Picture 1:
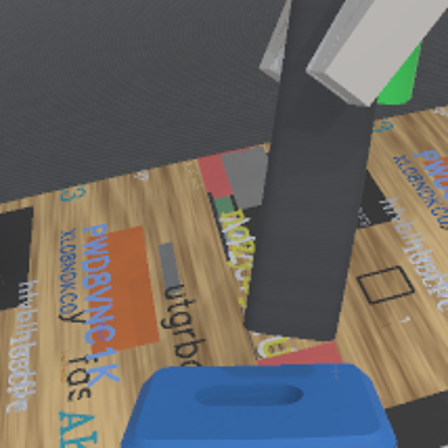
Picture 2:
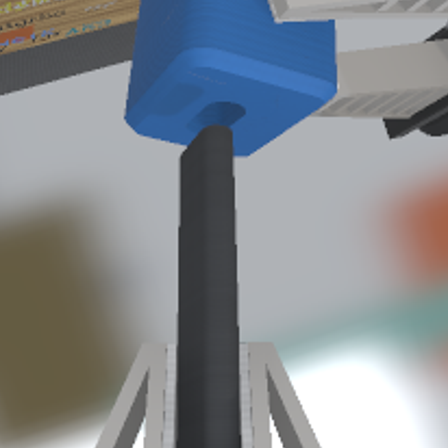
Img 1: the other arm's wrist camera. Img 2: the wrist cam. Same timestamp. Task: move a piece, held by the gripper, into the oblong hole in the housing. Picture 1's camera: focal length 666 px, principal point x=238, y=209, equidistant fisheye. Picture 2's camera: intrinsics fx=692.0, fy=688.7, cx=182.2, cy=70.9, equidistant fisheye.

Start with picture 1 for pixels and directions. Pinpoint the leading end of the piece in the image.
x=289, y=331
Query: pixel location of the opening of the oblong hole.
x=248, y=395
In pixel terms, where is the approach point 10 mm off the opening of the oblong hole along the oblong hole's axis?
x=247, y=315
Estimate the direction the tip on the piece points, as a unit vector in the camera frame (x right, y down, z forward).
[-0.14, 0.97, 0.17]
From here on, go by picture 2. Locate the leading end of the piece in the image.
x=205, y=146
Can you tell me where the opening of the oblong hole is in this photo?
x=215, y=119
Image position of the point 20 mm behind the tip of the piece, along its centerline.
x=206, y=284
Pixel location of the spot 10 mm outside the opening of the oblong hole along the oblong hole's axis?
x=210, y=182
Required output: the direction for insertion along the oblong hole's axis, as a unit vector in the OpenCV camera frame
[0.08, -0.88, 0.47]
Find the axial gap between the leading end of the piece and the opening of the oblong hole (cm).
0.68
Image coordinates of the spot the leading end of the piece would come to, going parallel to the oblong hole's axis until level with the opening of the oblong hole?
x=208, y=101
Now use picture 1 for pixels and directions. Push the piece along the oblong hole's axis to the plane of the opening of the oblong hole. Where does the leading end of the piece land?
x=289, y=382
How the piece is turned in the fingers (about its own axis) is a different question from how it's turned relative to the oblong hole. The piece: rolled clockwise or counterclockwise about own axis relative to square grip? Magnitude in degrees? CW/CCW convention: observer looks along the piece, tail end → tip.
24 degrees clockwise
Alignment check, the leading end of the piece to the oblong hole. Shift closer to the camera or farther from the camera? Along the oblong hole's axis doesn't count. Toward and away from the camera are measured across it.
Closer
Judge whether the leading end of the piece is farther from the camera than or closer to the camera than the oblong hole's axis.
Farther
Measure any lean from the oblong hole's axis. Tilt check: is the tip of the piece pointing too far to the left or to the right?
left
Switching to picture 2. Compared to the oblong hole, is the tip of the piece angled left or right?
Left.
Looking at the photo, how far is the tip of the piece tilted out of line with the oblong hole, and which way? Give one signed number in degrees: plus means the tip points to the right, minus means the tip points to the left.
-4°
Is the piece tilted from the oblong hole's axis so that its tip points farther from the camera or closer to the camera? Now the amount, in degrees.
9 degrees farther
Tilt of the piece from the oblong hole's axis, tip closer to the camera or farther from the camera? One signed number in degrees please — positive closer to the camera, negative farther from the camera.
-9
